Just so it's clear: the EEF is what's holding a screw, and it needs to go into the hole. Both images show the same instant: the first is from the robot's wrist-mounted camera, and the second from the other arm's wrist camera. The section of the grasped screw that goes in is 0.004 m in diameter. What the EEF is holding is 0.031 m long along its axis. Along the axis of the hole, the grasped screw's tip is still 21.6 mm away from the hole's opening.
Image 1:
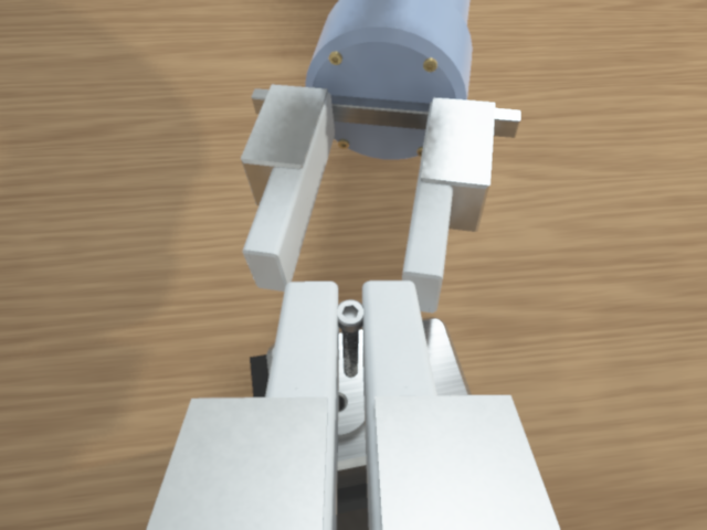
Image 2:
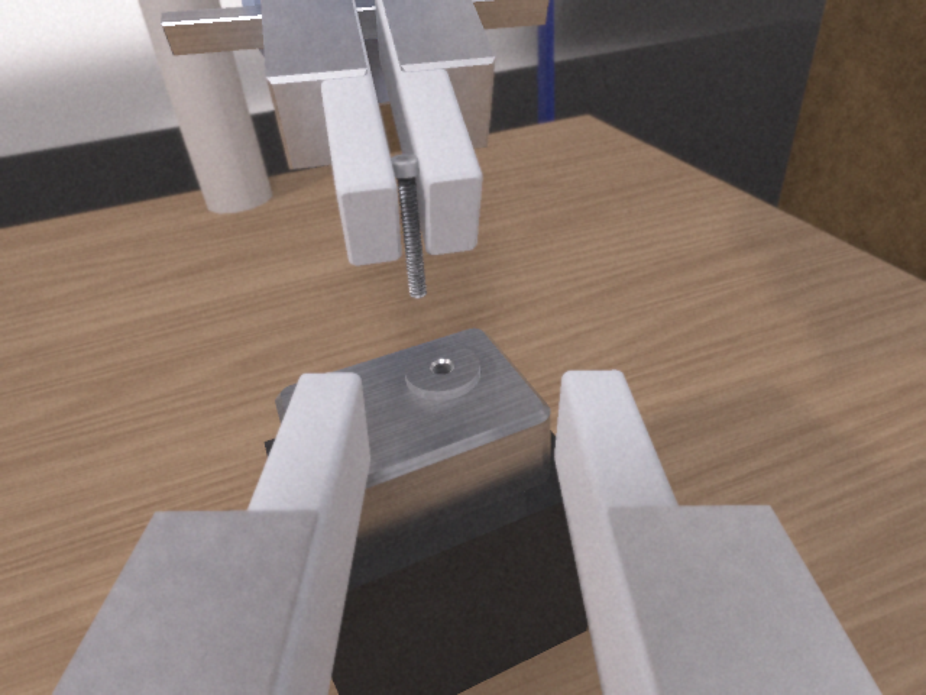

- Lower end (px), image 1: (350,371)
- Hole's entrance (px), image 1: (337,401)
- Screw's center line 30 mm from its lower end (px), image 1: (350,314)
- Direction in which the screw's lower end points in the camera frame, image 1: [0.00, 0.57, 0.82]
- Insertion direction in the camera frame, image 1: [-0.04, 0.60, 0.80]
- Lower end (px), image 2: (418,294)
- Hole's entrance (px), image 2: (442,366)
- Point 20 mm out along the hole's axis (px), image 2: (433,298)
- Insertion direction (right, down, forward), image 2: [0.08, 0.80, 0.59]
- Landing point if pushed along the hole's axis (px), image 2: (429,368)
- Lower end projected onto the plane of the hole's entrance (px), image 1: (348,403)
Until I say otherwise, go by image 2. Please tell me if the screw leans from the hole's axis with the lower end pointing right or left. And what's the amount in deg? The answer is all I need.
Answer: Left, 2°
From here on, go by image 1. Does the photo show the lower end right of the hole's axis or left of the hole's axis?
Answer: Right
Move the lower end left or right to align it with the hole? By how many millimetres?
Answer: Left, 3.2 mm
